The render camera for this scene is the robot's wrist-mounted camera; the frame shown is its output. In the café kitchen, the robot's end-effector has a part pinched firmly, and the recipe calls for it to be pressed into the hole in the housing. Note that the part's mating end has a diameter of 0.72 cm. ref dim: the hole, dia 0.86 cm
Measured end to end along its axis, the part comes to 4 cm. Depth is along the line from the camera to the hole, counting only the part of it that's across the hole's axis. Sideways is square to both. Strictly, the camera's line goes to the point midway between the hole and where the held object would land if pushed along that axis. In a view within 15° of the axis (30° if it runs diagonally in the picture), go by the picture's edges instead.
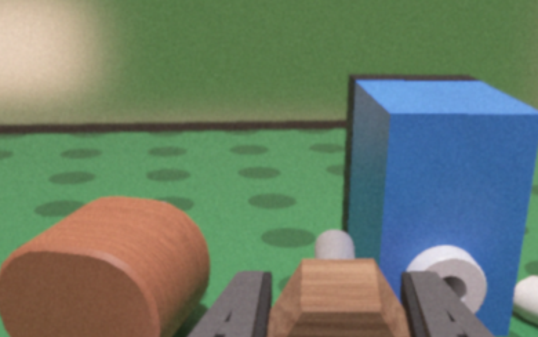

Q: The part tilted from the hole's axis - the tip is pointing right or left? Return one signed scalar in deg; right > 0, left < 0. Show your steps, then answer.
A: Tip at (334, 247)
30 mm back along its center line: (338, 330)
If it were straight, that would be at (365, 323)
The difference has a component of 26.7 px left
At about 6.7 px/mm, that's 26.7 / 6.7 = 4.0 mm
Its back end leans asin(4.0 / 30) = 8° that way, so its tip points right
Final answer: 8
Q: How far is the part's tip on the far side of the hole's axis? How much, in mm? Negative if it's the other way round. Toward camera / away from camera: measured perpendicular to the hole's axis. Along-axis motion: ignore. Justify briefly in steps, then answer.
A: Tip at (334, 247), hole at (448, 293)
Gap along the axis ≈ 16.7 mm
Pushed straight in, it lands at (321, 217)
Its miss has a component of 128.5 px closer to the camera
Scale that way ≈ 4.18 px/mm
Offset = 128.5 / 4.18 = 30.7 mm
Final answer: -30.7
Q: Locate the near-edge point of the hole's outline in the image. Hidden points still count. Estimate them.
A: (440, 278)
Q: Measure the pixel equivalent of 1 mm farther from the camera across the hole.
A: 3.9
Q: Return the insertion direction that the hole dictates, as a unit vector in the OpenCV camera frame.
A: [-0.13, -0.42, 0.90]
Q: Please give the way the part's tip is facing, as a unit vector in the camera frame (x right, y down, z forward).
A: [0.00, -0.45, 0.89]
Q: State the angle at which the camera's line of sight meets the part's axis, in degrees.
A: 24 deg
